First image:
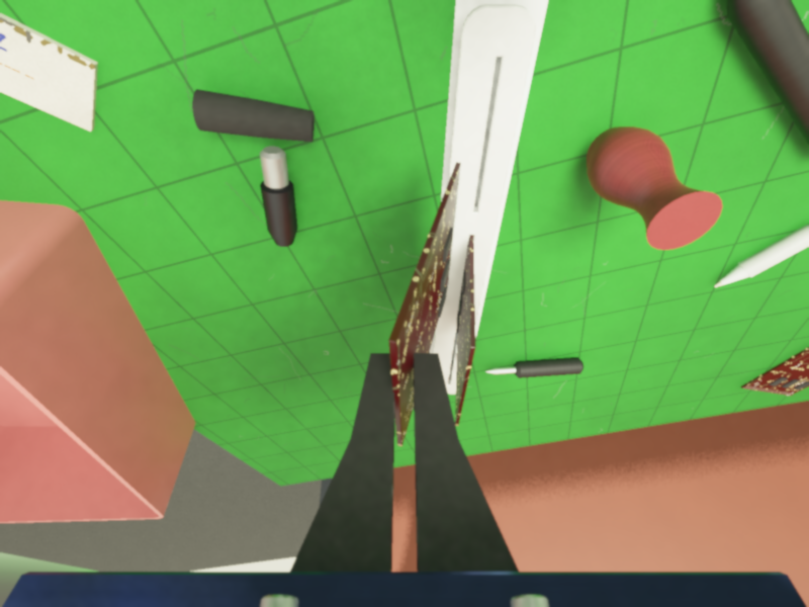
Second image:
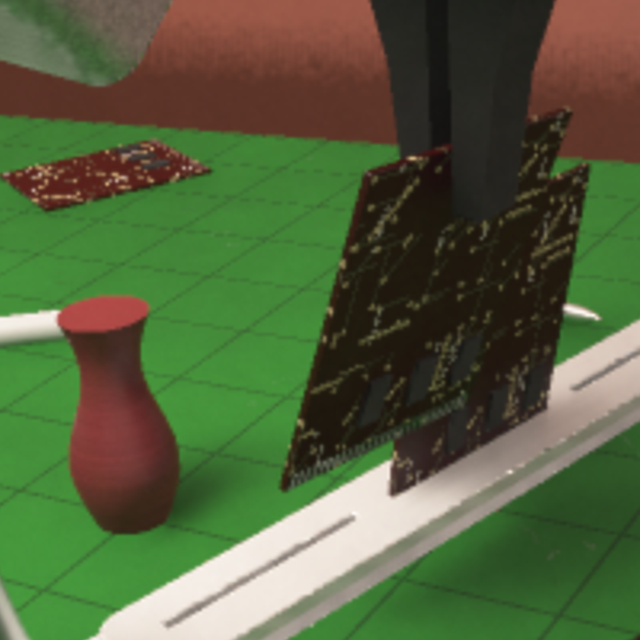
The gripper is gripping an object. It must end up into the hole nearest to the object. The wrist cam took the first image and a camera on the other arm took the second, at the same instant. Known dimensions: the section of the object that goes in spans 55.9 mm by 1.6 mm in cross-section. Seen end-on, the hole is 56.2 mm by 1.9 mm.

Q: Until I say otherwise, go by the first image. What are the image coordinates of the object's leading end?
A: (451, 234)
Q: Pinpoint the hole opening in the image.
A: (485, 146)
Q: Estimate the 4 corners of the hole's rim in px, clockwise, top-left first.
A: (496, 58), (502, 58), (478, 212), (473, 211)
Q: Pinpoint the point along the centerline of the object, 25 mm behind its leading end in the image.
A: (435, 283)
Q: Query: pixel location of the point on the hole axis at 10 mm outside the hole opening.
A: (486, 158)
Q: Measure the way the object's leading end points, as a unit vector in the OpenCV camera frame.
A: [0.28, -0.74, 0.62]
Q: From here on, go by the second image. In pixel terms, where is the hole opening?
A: (264, 567)
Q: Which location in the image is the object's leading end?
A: (377, 445)
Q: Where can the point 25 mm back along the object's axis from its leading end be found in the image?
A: (409, 344)
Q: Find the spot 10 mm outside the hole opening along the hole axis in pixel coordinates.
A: (266, 529)
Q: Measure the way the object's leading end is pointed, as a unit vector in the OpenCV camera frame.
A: [-0.18, 0.71, 0.68]
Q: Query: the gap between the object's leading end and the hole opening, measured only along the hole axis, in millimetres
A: 26.6
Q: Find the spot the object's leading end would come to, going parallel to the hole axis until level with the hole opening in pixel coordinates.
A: (366, 548)
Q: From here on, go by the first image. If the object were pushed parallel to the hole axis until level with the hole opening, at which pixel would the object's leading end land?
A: (453, 196)
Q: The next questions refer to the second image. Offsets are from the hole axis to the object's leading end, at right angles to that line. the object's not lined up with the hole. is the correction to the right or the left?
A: to the left
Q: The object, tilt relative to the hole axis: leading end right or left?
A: Left
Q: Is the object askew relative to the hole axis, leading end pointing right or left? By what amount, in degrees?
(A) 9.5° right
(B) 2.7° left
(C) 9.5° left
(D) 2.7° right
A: C
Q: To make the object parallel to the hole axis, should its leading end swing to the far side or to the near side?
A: Near side
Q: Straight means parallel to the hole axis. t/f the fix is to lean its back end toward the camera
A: false
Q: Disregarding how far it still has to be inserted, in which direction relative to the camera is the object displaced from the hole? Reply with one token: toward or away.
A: away
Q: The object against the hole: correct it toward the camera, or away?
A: toward the camera
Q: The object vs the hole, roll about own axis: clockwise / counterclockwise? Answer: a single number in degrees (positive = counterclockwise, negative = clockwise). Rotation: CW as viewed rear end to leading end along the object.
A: 0.0
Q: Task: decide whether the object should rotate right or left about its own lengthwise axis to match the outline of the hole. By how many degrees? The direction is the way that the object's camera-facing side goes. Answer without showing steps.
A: 0.0°
